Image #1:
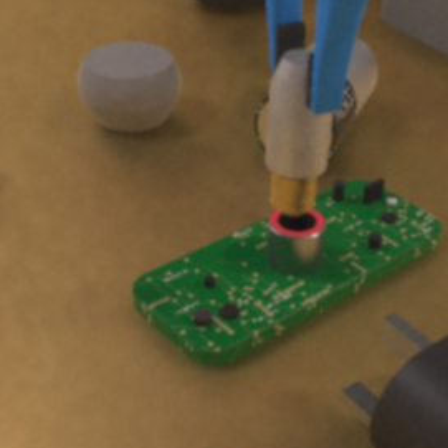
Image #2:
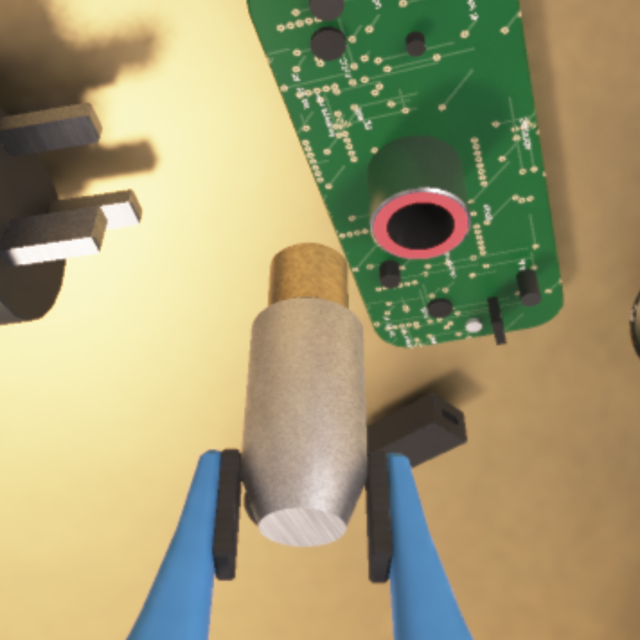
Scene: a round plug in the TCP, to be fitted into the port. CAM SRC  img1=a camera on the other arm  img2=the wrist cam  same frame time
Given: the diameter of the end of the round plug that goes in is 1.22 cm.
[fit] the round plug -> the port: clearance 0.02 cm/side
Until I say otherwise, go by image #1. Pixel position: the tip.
[291, 207]
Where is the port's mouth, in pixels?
[297, 220]
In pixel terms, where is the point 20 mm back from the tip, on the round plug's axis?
[297, 142]
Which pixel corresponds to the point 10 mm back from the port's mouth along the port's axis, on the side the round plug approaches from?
[298, 193]
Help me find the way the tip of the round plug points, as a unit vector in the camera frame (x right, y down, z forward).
[-0.05, 0.79, 0.61]
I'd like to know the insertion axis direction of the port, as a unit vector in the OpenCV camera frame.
[-0.03, 0.79, 0.62]
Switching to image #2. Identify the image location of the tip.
[309, 260]
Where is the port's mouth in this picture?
[420, 226]
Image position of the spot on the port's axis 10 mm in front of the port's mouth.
[425, 267]
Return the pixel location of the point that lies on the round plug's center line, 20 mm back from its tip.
[306, 367]
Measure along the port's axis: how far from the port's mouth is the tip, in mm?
20 mm
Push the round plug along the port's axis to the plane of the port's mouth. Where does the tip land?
[310, 174]
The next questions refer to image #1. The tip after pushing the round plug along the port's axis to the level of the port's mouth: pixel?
[288, 265]
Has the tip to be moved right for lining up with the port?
yes
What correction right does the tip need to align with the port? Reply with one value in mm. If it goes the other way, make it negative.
2
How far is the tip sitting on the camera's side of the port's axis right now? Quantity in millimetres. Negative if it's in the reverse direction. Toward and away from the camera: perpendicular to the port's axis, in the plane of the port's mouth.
24
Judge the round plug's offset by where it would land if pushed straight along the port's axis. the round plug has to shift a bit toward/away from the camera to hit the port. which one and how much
away, 24 mm
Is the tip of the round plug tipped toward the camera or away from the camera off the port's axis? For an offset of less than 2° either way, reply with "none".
none
